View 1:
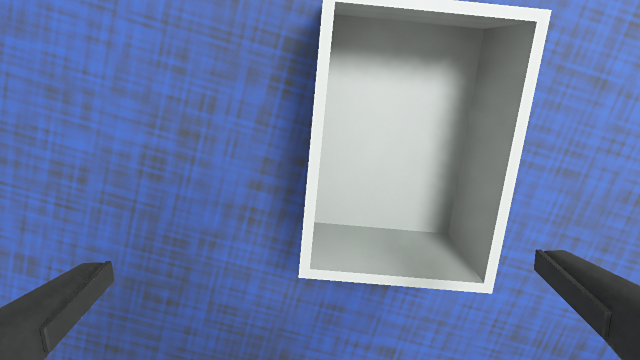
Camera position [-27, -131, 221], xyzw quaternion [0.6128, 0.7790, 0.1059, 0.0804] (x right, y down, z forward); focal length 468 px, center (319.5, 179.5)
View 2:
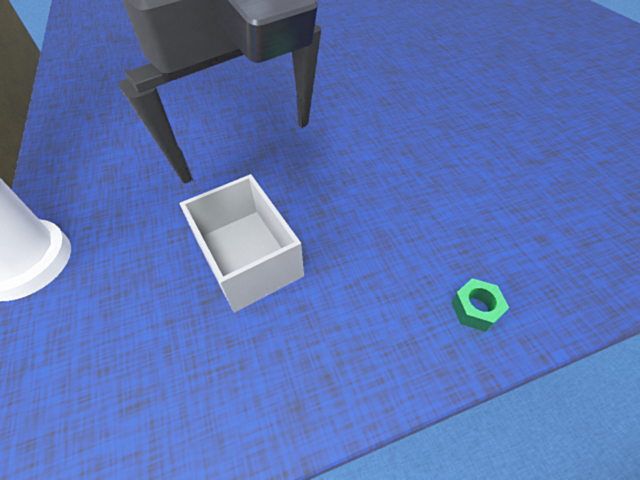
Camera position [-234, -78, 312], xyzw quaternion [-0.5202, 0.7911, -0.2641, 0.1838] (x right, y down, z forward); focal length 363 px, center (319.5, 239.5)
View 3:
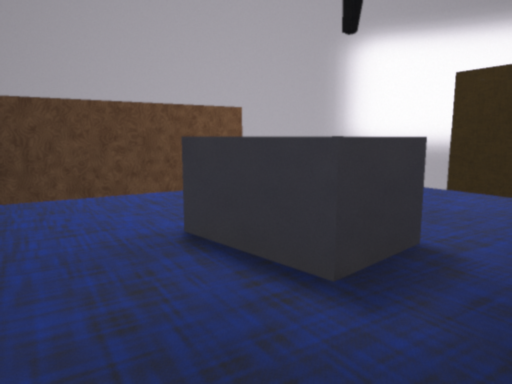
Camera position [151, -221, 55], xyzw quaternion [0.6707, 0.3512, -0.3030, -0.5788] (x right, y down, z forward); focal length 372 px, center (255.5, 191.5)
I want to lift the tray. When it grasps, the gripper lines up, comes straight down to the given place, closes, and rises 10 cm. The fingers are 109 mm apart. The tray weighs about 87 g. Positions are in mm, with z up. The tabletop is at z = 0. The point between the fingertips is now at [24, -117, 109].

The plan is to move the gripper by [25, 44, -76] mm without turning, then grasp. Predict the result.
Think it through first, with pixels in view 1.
Open fingertips: [281, 264] and [531, 257]
Their height above the table: 33 mm
Way in: clear.
The fingers overlap it by 22 mm from their tips.
They meet a corner or a slope.
That's too steep for friction to hold.
Answer: It slips out as the fingers close.

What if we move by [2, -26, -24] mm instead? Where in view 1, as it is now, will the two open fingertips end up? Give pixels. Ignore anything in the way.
[59, 223] and [416, 213]

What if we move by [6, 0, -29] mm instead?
[150, 246] and [489, 237]
